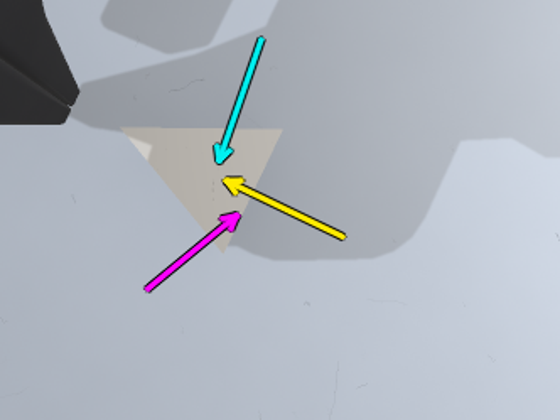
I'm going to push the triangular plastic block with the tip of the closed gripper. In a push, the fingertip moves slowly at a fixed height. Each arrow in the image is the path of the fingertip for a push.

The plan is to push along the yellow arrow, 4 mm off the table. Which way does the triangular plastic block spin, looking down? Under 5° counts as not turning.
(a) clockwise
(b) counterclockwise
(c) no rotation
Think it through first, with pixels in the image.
The push goes from [342, 236] to [226, 180].
In the image, it goes mostly left.
The center of mass is at [207, 171].
The push's line passes through the center of mass.
Pushing left, through the center of mass, slides it with almost no turn.
Answer: c
